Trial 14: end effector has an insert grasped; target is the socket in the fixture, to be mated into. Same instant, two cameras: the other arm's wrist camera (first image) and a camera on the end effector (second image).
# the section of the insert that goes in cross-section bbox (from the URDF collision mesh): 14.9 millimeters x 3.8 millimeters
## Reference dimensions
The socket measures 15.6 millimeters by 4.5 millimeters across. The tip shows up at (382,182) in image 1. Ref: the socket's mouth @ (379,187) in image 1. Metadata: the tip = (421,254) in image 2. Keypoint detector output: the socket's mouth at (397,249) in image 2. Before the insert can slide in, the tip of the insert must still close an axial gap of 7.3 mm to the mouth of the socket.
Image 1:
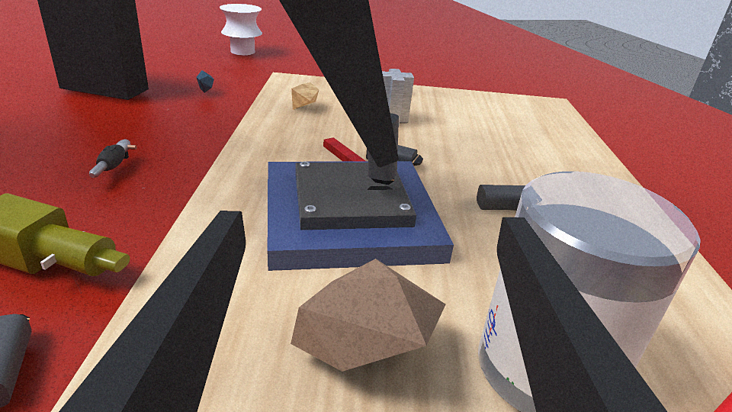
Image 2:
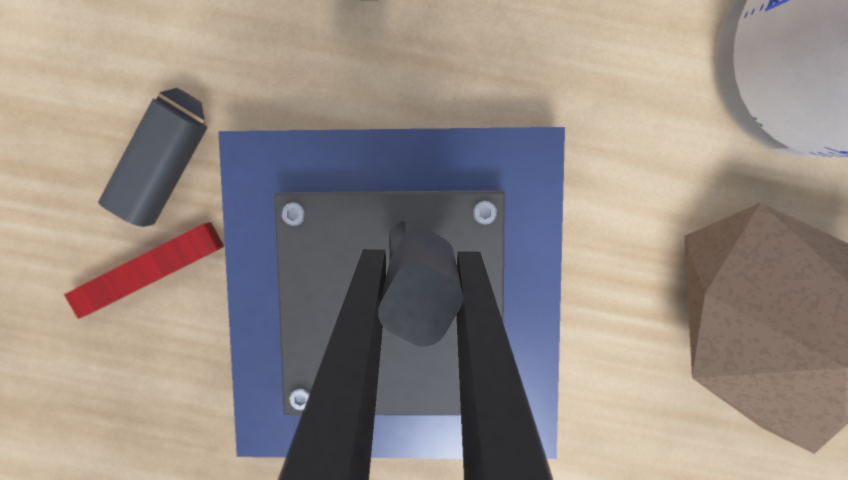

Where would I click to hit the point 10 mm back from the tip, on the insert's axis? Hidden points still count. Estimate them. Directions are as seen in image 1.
(382,167)
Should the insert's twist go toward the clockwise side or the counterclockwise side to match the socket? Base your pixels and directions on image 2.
counterclockwise
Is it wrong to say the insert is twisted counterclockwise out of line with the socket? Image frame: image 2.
Yes
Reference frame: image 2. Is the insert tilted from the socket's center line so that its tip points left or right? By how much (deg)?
Left, 1°
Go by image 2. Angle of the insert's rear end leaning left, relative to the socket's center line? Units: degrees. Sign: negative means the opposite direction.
-1
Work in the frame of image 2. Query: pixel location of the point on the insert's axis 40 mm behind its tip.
(420,305)
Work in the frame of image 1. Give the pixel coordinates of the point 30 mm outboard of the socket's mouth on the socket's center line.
(384,141)
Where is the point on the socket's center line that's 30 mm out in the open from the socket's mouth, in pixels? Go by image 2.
(389,269)
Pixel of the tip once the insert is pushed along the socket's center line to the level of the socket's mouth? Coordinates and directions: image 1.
(381,193)
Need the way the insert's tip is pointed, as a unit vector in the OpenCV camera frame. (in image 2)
[0.02, -0.22, 0.98]
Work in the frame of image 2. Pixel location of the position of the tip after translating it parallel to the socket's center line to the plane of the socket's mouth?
(422,250)
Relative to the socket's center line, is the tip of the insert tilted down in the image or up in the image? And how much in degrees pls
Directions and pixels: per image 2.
Up, 5°
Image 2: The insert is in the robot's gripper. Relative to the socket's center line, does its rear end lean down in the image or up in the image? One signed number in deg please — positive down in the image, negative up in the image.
+5
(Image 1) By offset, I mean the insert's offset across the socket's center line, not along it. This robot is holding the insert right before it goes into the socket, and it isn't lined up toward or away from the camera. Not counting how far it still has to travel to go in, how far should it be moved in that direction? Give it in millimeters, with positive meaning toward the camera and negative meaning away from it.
-6.6 mm
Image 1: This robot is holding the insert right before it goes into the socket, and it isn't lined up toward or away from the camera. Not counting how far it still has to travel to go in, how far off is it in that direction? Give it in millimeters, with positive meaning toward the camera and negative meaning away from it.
+6.6 mm
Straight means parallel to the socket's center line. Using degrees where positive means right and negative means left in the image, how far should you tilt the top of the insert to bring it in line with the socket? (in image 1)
5°
